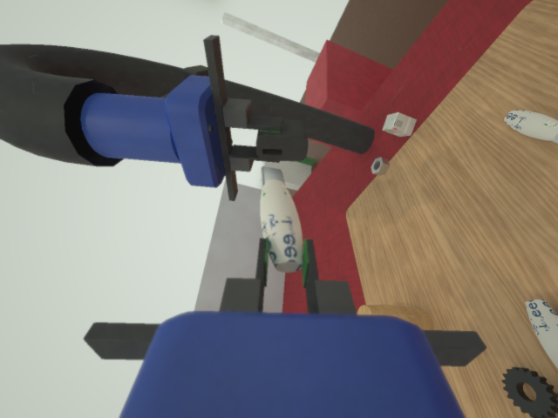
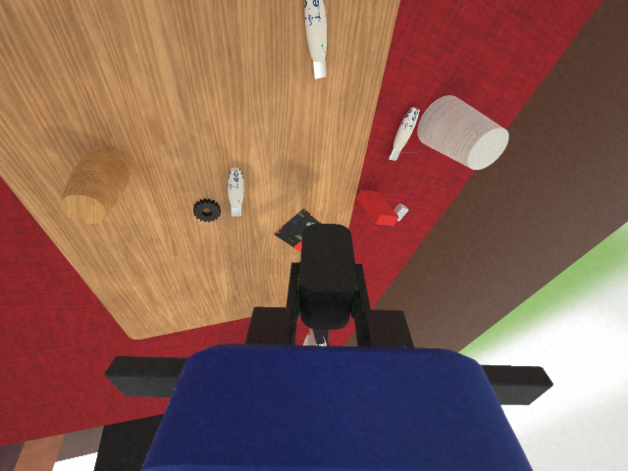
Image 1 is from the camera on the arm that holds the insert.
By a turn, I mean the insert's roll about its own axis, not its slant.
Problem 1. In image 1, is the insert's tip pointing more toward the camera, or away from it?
Away
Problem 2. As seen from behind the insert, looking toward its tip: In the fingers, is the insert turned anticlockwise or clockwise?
Clockwise
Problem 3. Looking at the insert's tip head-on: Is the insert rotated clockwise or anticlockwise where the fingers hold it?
Anticlockwise
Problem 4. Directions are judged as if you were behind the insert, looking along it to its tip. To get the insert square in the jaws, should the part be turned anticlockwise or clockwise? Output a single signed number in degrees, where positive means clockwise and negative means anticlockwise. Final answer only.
-16
